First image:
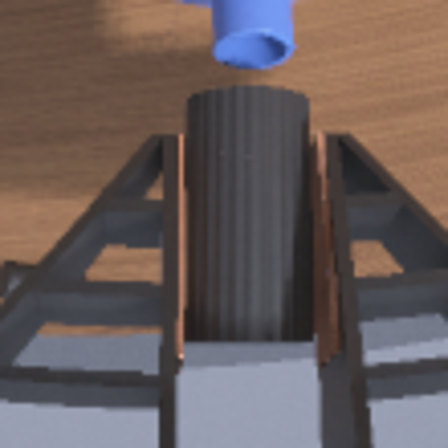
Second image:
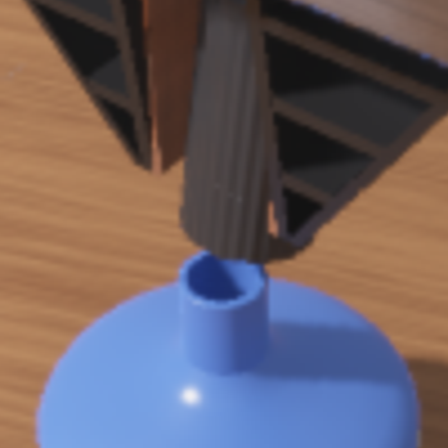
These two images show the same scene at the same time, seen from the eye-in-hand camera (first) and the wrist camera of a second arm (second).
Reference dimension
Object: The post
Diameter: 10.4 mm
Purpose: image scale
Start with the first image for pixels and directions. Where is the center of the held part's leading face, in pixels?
(247,102)
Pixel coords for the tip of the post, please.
(253,51)
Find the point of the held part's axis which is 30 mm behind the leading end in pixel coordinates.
(246,332)
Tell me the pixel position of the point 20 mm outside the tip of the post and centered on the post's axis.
(261,195)
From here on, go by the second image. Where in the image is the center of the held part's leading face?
(248,224)
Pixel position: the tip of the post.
(222,276)
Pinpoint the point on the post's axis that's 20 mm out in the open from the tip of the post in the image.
(216,140)
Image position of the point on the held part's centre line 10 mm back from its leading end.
(257,150)
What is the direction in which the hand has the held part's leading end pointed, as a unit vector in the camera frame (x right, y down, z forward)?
[-0.13, 0.85, 0.50]
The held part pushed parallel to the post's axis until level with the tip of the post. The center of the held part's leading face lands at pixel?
(249,260)
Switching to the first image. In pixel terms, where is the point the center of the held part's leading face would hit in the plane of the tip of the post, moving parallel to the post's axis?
(245,66)
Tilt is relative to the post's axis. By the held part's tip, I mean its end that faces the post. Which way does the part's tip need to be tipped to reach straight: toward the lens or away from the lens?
Away from the lens, by 10°.
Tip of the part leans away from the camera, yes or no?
No
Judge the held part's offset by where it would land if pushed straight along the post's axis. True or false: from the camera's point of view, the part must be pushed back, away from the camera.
False
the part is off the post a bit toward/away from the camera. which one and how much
away, 4 mm
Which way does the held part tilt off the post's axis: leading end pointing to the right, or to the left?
right
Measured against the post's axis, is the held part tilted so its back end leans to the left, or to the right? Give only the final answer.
left
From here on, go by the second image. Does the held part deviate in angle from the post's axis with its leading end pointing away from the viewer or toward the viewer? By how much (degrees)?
toward, 7°
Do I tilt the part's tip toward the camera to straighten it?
No.
